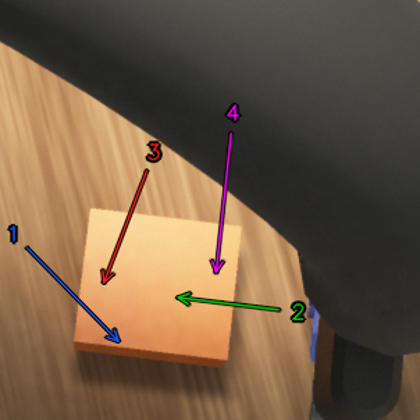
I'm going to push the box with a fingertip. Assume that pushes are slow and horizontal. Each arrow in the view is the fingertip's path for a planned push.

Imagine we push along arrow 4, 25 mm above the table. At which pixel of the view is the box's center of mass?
(156, 289)

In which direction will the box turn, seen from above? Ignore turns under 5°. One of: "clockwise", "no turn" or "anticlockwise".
clockwise
